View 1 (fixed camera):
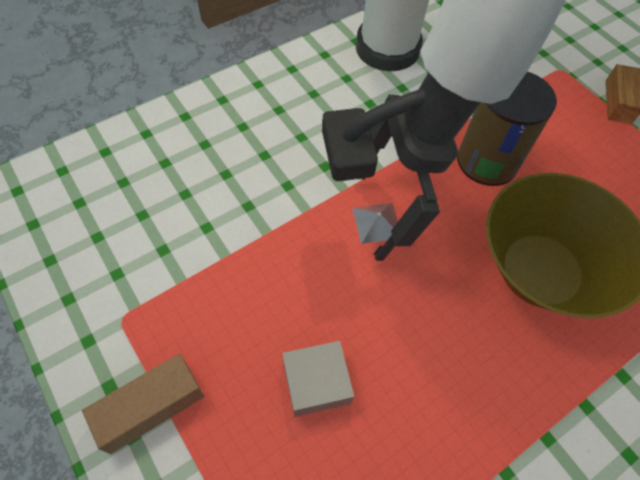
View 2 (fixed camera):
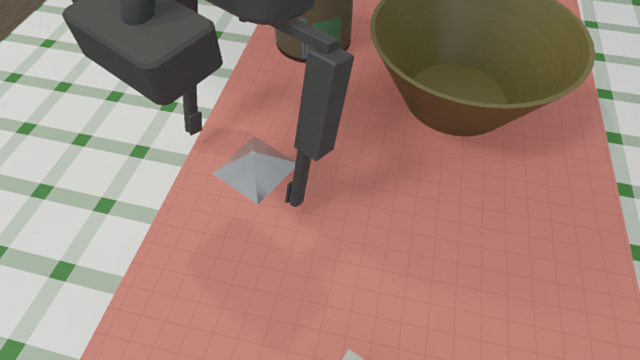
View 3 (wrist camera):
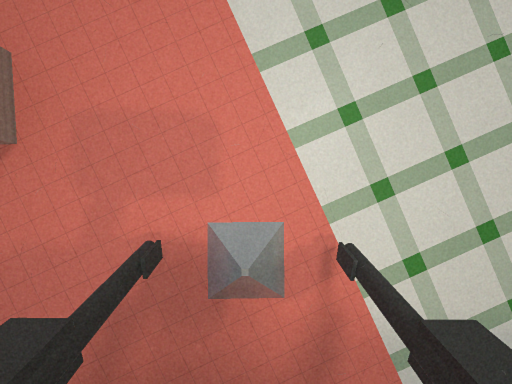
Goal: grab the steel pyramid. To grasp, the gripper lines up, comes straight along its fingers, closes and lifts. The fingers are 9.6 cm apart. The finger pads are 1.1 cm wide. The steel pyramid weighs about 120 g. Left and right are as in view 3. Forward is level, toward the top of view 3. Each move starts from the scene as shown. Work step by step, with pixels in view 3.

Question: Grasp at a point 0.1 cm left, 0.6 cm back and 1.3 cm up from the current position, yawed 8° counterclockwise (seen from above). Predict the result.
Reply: Open fingertips: (147, 281) and (345, 257)
Their height above the table: 2.7 cm
Way in: clear.
Between the pads: nothing. They close 0.7 cm short of it.
Answer: The fingers miss it, and close on air.

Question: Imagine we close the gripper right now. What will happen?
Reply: Open fingertips: (162, 248) and (337, 250)
Their height above the table: 1.4 cm
Way in: clear.
The fingers overlap it by 0.5 cm from their tips.
They meet a corner or a slope.
That's too steep for friction to hold.
Answer: It slips out of the fingers as they lift.
